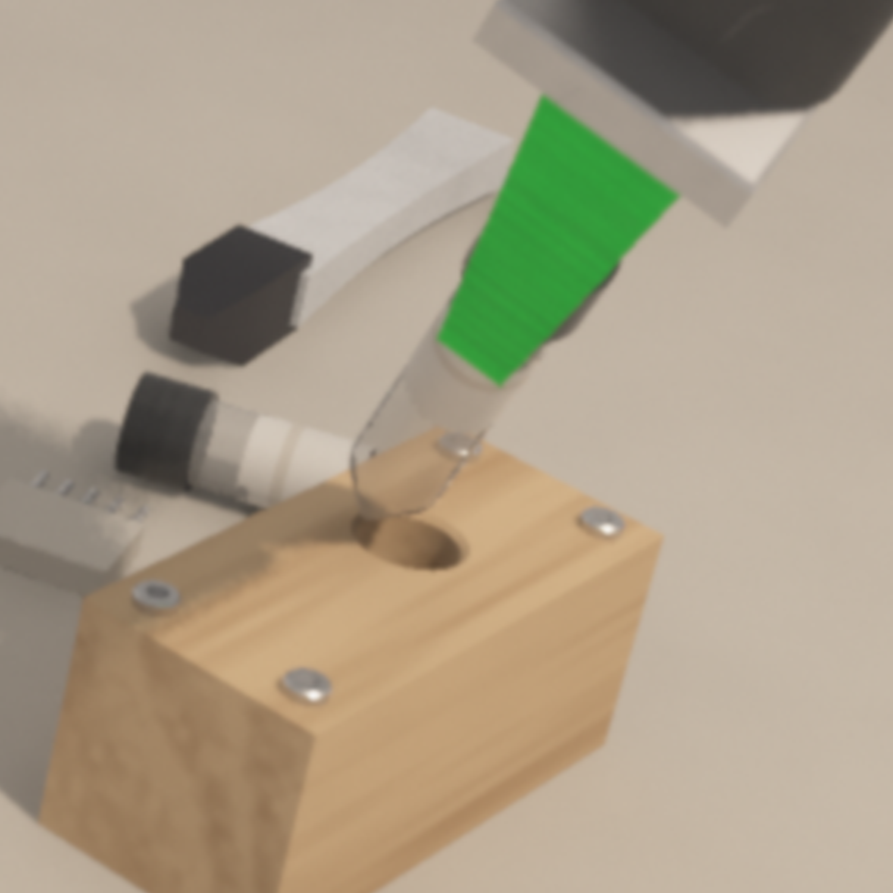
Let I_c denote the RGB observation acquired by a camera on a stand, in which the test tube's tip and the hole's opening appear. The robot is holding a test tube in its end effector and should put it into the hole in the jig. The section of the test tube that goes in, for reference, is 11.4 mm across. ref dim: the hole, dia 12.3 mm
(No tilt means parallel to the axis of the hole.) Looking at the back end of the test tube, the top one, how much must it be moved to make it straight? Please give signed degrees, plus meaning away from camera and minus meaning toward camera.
+31°
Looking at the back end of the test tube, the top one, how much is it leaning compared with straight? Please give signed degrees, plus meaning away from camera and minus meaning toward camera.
-31°
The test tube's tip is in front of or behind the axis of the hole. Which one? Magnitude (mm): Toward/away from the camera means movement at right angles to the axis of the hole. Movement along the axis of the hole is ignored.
2.8 mm behind
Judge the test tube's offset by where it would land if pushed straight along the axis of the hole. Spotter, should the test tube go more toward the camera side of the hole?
Yes
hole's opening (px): (410, 538)
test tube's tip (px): (370, 508)
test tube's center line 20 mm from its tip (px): (425, 429)
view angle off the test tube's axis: 32 degrees
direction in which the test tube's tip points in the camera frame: [-0.26, 0.48, 0.84]
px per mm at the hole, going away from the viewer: 4.3
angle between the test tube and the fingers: 0 degrees
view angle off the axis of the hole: 61 degrees
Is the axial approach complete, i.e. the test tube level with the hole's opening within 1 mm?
yes
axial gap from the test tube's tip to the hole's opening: 0.9 mm
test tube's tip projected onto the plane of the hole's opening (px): (368, 515)
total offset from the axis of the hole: 5.9 mm
